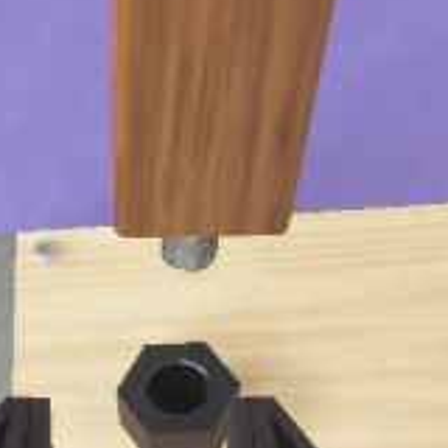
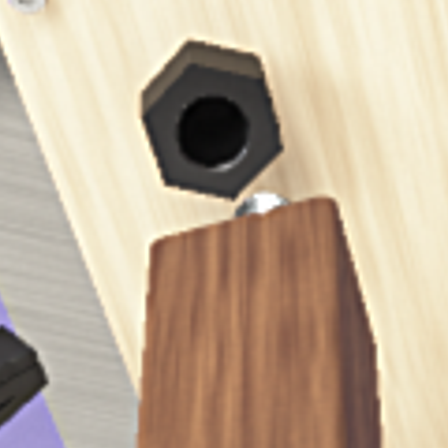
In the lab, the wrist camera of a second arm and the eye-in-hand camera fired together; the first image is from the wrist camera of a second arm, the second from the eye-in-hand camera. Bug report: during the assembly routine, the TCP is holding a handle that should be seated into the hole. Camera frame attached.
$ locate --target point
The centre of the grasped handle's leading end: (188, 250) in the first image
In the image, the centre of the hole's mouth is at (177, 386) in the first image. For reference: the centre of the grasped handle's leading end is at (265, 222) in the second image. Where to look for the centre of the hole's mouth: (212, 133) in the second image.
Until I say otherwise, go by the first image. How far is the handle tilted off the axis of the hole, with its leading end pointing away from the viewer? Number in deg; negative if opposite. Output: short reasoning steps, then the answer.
If it were straight, the handle would be seen about 41° from end-on
It's seen about 36° from end-on
Its back end leans 41 - 36 = 5° toward the viewer, so its leading end points away from the viewer
=> 5
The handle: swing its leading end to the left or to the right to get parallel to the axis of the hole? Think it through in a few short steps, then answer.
Leading end at (188, 250)
30 mm back along its center line: (204, 89)
If it were straight, that would be at (183, 74)
The difference has a component of 20.6 px to the right
At about 9.0 px/mm, that's 20.6 / 9.0 = 2.3 mm
Its back end leans asin(2.3 / 30) = 4° that way, so its leading end points to the left
=> Right
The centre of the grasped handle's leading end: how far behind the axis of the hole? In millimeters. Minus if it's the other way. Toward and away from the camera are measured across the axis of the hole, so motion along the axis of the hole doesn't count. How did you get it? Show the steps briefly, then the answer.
The first image: leading end at (188, 250), hole at (177, 386)
The second image: leading end at (265, 222), hole at (212, 133)
Let g be the gap along the axis, d the offset away from the first image's camera, and s the offset to the right in the first image
s ≈ 2.2 mm
In the first image it looks 18.2 mm out along the axis: 0.56 g + 0.83 d - 0.01 s = 18.2
In the second image it looks 5.1 mm across the axis (right is positive): 0.99 d + 0.17 s = 5.1
Solving: g = 25.5 mm, d = 4.8 mm
=> 4.8
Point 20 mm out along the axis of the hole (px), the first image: (173, 304)
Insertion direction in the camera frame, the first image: [0.05, 0.55, 0.83]
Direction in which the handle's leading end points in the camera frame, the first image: [-0.02, 0.48, 0.87]
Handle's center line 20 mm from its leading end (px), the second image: (265, 315)
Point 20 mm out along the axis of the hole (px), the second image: (219, 196)
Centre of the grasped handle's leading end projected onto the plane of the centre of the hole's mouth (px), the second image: (252, 140)
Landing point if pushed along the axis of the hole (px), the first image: (191, 360)
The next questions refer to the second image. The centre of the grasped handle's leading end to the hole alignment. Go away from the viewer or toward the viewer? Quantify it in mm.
1.5 mm toward
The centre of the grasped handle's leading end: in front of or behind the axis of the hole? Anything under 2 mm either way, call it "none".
none
